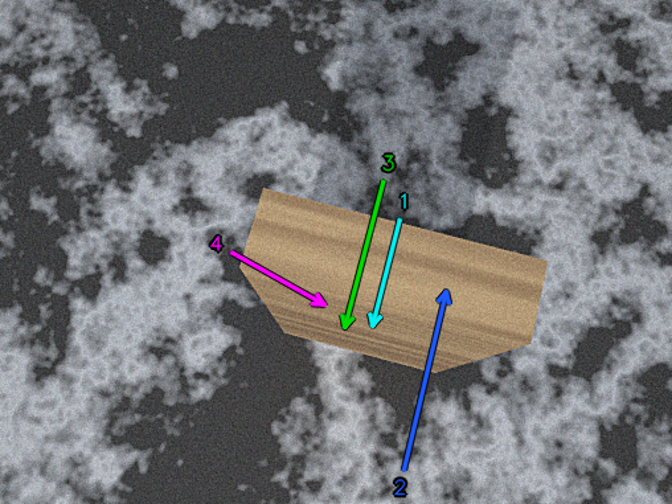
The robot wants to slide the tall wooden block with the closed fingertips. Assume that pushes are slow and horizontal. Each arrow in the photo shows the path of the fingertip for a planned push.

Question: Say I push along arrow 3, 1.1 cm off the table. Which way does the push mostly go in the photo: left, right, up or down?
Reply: down

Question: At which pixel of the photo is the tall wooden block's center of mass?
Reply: (375, 308)

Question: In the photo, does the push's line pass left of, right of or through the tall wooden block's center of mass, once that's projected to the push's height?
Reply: Left of it

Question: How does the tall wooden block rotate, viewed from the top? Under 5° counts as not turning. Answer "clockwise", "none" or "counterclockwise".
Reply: counterclockwise
